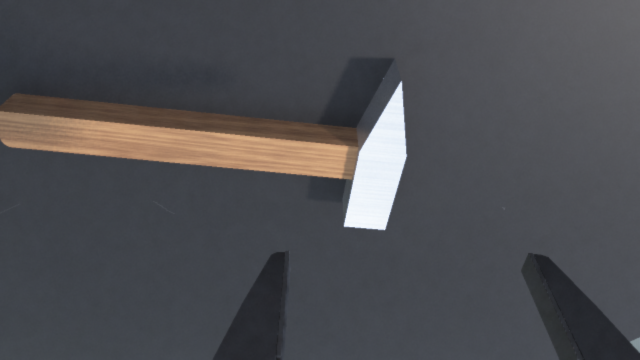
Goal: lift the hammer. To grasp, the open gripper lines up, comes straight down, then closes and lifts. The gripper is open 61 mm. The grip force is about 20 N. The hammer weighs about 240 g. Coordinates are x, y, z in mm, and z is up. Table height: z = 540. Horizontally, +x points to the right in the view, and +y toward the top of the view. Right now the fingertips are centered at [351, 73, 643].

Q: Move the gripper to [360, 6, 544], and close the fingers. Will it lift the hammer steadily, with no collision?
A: Yes
